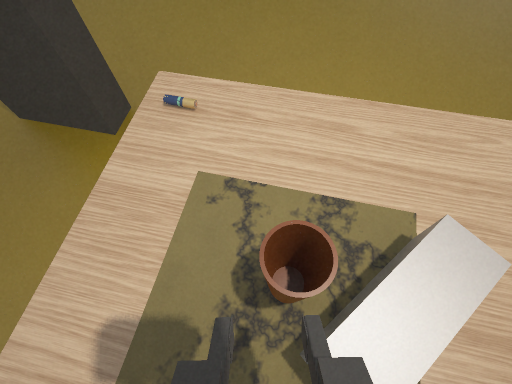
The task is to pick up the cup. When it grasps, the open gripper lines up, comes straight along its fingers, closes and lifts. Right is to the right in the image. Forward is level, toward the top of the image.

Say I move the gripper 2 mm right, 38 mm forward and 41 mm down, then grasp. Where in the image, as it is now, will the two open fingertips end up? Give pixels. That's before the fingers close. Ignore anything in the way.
[243, 273] and [294, 272]

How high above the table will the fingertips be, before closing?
113 mm

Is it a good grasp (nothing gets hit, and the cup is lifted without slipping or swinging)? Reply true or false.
false
